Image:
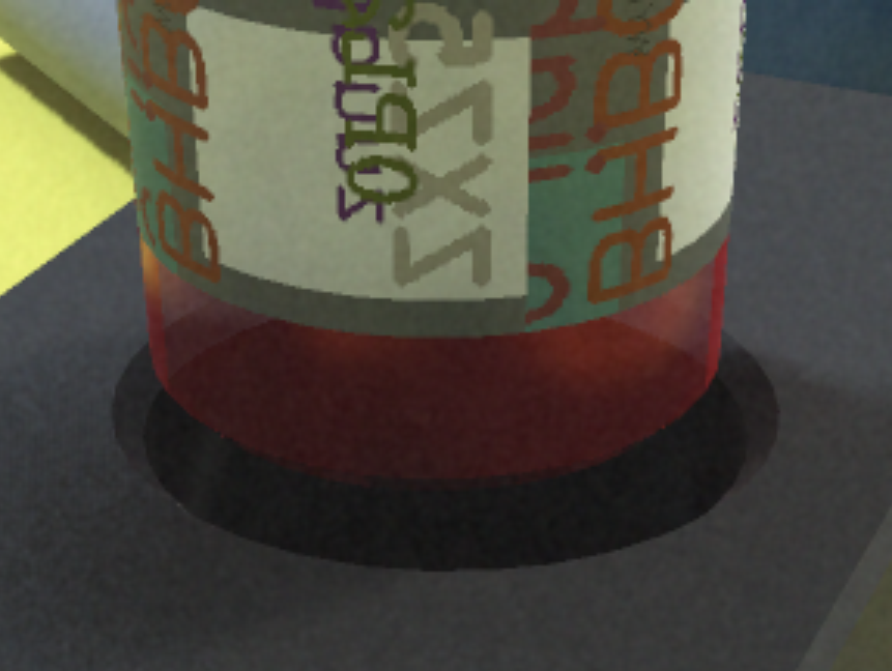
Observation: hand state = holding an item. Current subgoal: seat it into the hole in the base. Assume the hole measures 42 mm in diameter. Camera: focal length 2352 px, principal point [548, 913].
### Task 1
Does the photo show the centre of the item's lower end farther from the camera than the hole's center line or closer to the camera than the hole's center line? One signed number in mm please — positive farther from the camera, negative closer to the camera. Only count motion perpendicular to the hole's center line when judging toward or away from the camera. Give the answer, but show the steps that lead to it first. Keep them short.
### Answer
Leading end at [437, 363], hole at [447, 398]
Gap along the axis ≈ 1.7 mm
Pushed straight in, it lands at [437, 386]
Its miss has a component of 12.0 px farther from the camera
Scale that way ≈ 6.67 px/mm
Offset = 12.0 / 6.67 = 1.8 mm
Answer: +1.8

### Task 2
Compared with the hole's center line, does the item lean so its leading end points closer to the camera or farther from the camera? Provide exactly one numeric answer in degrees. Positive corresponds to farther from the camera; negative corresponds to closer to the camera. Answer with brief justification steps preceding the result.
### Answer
Leading end at [437, 363]
20 mm back along its center line: [434, 76]
If it were straight, that would be at [435, 75]
The difference has a component of 1.0 px closer to the camera
At about 5.63 px/mm, that's 1.0 / 5.63 = 0.2 mm
Its tail end leans asin(0.2 / 20) = 1° that way, so its leading end points farther from the camera
Answer: +1

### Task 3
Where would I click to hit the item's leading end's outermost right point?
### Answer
[687, 364]

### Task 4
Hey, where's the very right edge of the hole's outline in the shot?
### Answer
[748, 399]

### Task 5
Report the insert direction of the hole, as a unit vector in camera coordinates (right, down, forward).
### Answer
[-0.03, 0.77, 0.63]

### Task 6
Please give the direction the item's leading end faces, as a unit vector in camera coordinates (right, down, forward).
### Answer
[-0.02, 0.77, 0.64]

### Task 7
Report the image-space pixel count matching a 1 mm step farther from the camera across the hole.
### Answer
6.7
